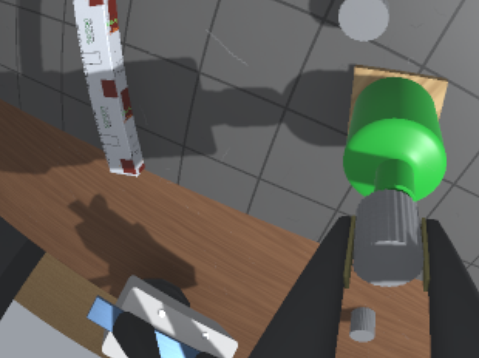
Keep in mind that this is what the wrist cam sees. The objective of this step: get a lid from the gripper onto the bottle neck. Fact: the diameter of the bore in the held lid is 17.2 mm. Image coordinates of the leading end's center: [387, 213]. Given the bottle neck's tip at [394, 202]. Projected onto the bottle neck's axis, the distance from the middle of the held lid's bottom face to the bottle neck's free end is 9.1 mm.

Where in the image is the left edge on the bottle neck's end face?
[373, 201]

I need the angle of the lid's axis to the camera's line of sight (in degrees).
42°

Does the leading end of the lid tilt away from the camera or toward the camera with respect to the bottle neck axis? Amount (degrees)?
0°

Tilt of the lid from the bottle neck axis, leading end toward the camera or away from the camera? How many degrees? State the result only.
0°

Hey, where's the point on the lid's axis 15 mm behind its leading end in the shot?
[388, 244]

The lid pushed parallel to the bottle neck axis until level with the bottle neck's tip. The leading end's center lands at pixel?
[387, 197]

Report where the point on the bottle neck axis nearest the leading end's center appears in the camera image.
[394, 218]

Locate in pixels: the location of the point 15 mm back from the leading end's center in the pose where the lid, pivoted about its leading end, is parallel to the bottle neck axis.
[386, 244]

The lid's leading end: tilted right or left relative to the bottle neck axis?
Left

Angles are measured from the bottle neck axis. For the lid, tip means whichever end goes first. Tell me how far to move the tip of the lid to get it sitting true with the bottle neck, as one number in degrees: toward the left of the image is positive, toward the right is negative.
-2°

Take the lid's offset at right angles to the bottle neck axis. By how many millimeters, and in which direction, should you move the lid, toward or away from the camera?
2 mm away from the camera

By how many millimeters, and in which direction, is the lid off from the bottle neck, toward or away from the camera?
2 mm toward the camera

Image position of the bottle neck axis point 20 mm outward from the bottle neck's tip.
[393, 239]
